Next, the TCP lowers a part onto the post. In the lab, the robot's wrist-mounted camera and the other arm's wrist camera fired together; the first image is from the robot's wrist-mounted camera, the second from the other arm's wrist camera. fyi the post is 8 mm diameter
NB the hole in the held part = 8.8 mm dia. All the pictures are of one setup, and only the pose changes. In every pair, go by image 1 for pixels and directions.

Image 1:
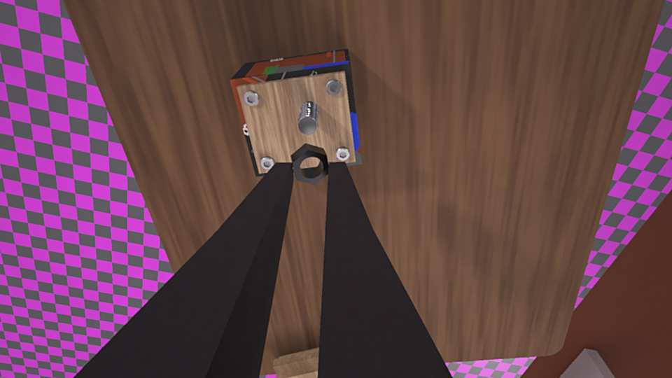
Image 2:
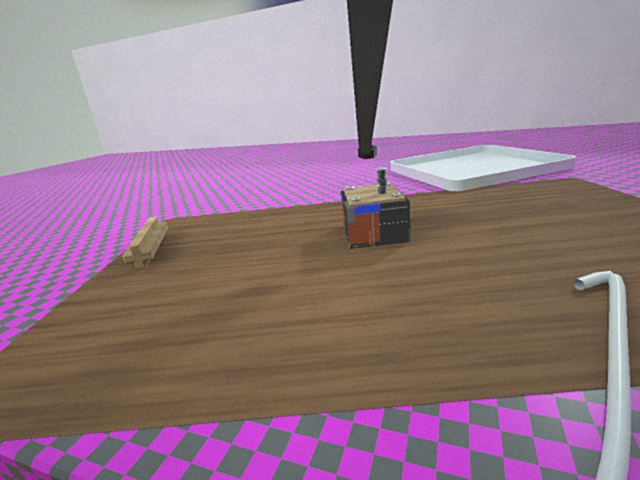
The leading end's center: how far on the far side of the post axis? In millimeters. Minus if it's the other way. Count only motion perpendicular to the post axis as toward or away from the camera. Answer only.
9.7
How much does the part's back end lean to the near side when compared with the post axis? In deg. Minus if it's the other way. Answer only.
2

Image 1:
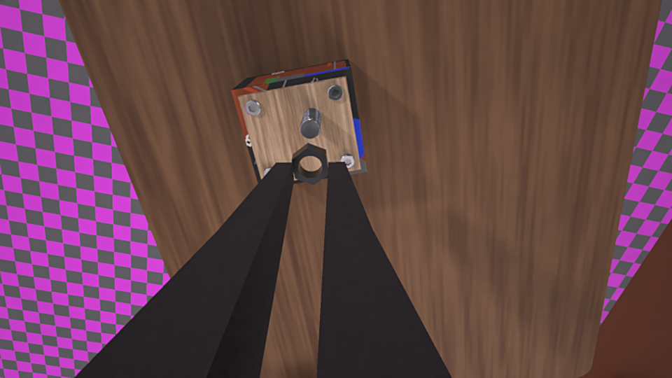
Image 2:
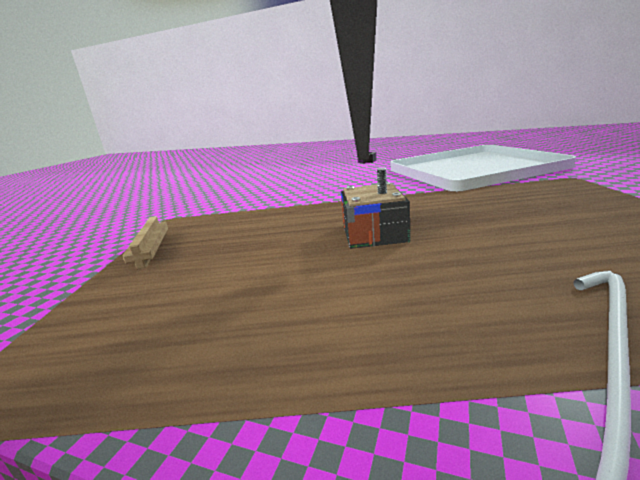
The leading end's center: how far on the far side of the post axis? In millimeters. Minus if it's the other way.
10.4
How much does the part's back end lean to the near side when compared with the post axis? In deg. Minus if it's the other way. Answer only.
0

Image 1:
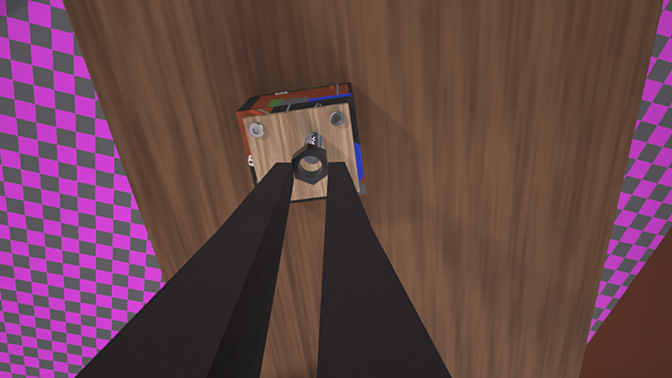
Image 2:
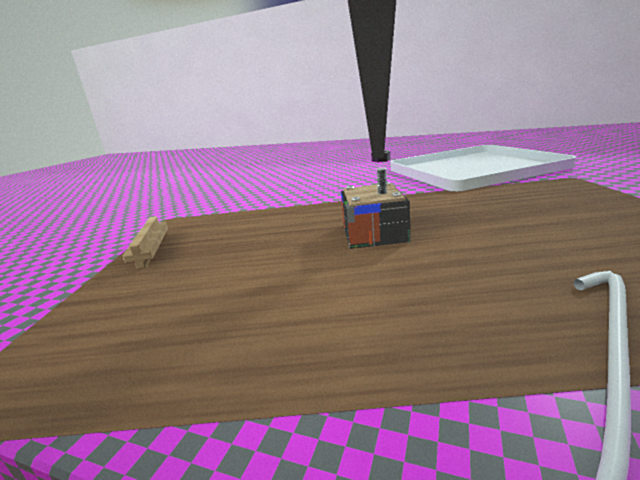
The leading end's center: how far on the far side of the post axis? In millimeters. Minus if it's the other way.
0.0
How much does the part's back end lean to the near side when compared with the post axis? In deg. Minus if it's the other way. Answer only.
0

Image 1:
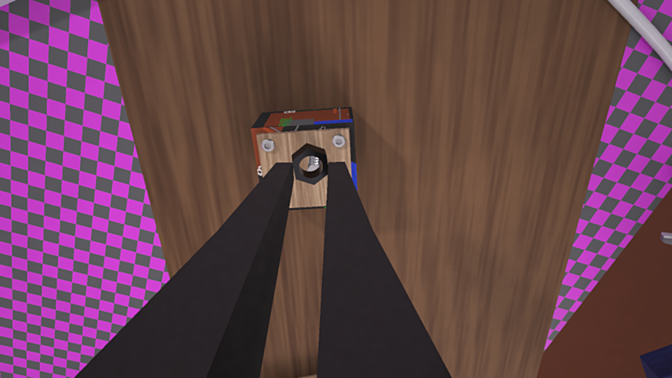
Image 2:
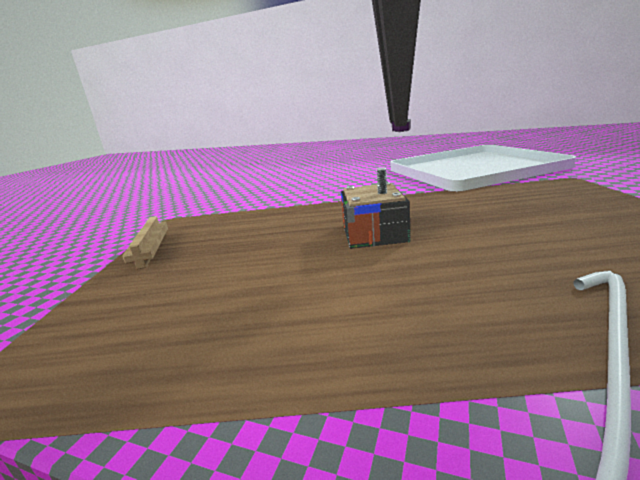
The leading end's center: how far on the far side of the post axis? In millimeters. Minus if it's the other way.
-15.8
